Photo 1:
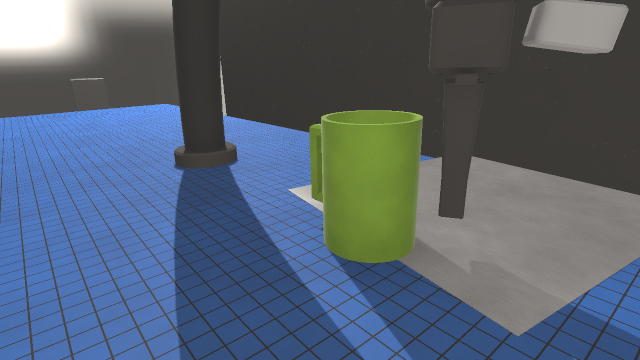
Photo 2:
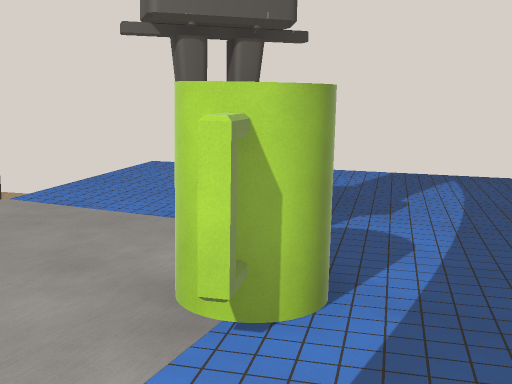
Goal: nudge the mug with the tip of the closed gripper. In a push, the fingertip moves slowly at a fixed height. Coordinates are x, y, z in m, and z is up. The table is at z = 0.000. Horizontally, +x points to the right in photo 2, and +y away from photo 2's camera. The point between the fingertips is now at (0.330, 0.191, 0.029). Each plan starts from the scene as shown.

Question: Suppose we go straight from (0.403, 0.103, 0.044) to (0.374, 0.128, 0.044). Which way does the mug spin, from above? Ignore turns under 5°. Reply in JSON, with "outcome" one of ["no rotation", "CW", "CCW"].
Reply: {"outcome": "CCW"}

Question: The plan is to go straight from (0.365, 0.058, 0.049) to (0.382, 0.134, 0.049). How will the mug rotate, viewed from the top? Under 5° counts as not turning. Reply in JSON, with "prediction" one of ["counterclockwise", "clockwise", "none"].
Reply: {"prediction": "counterclockwise"}

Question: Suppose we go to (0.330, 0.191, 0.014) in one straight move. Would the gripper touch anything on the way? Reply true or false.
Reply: false

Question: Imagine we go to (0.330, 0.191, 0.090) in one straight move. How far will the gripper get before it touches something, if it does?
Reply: All the way
